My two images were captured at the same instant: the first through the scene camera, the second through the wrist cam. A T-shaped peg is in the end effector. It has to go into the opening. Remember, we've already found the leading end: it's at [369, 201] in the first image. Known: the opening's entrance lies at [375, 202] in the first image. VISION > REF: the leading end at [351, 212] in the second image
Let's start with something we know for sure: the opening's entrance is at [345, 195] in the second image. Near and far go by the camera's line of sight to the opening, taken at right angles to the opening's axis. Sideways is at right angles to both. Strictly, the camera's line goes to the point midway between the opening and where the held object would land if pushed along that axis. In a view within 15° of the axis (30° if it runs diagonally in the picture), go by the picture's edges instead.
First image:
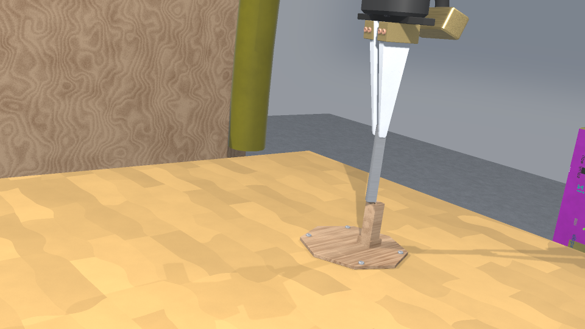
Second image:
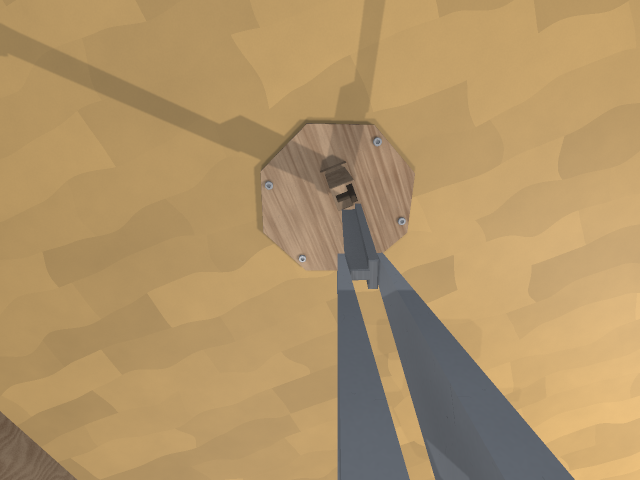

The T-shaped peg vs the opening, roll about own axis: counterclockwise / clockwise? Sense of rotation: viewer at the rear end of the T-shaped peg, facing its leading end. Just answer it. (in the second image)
Clockwise

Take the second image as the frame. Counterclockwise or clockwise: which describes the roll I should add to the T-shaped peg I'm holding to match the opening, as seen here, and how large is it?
Counterclockwise, 19°.

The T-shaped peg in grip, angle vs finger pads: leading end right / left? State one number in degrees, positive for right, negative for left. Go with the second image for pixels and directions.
4

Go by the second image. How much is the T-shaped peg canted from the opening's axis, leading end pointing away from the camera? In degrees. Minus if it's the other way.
5

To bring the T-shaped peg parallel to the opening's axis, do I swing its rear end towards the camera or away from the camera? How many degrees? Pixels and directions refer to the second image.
Away, 5°

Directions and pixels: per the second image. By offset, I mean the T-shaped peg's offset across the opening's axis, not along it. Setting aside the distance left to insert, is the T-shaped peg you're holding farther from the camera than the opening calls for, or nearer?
Farther

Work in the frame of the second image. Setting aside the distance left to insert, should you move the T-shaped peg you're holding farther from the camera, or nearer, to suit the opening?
Nearer

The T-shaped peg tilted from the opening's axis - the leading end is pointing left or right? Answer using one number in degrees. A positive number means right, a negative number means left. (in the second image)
4

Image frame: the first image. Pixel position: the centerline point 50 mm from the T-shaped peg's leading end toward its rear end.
[376, 150]

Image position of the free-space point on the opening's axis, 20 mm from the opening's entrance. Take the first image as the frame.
[378, 182]

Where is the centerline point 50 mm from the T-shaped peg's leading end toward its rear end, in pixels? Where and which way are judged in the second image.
[357, 246]

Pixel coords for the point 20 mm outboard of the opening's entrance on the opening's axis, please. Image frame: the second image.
[351, 206]

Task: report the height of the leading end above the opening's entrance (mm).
2 mm

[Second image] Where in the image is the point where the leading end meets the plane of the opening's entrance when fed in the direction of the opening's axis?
[350, 211]

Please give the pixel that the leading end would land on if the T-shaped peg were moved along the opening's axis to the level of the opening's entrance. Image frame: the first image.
[368, 203]

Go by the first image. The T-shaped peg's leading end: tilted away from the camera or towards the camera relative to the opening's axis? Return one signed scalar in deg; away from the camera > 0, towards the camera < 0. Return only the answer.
-6
